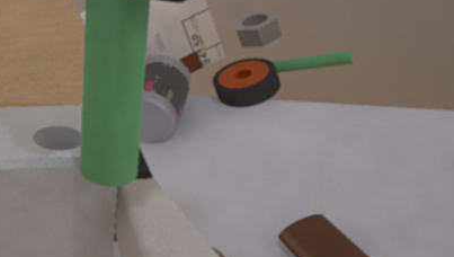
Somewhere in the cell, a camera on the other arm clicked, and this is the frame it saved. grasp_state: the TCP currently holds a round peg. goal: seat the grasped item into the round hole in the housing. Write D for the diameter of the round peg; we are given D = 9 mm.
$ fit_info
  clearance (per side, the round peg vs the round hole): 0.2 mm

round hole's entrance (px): [58, 137]
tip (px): [108, 170]
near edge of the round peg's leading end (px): [109, 186]
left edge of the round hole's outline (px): [32, 136]
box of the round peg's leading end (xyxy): [80, 156, 136, 186]
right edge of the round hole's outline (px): [84, 139]
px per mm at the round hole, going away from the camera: 2.6
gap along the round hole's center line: 0.2 mm
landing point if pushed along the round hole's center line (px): [108, 171]
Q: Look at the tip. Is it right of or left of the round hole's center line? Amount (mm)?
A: 8.6 mm right
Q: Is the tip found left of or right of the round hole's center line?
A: right
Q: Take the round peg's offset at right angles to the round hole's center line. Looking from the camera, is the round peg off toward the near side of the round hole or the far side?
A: Near side
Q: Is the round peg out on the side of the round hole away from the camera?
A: No
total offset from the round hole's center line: 13.7 mm
